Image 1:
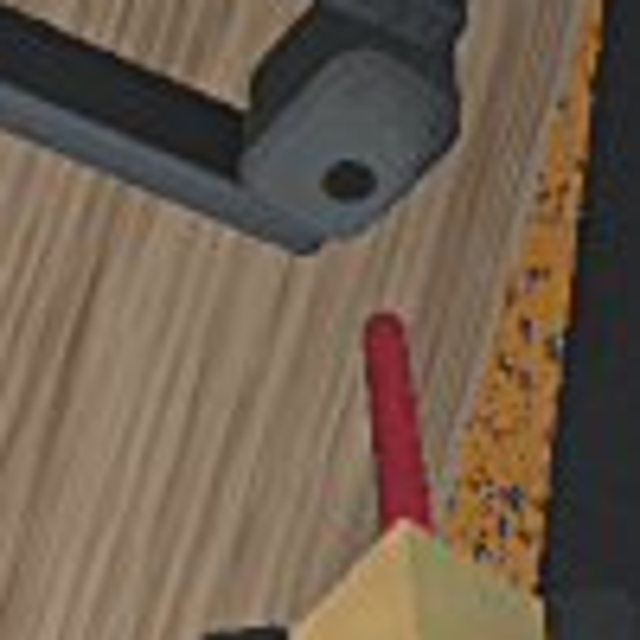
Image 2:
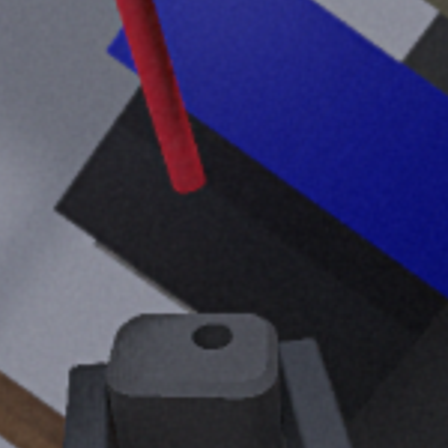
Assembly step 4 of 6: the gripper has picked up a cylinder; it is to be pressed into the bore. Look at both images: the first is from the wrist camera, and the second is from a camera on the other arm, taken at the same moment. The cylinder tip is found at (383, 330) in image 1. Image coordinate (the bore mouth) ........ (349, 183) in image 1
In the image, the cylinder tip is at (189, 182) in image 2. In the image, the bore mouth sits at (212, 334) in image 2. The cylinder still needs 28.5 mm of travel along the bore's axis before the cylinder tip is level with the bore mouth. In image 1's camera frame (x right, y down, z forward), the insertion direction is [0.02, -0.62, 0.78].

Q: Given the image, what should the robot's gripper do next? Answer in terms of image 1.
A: Swing the cylinder's rear end 3 degrees left and 9 degrees farther from the camera, pivoting on its tip. Shift the cylinder 4.1 mm left and 1.0 mm closer to the camera. Then push it straight in.
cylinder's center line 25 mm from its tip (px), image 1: (398, 455)
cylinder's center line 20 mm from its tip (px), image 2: (156, 73)
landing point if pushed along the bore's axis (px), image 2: (204, 320)
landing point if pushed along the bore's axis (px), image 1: (380, 189)
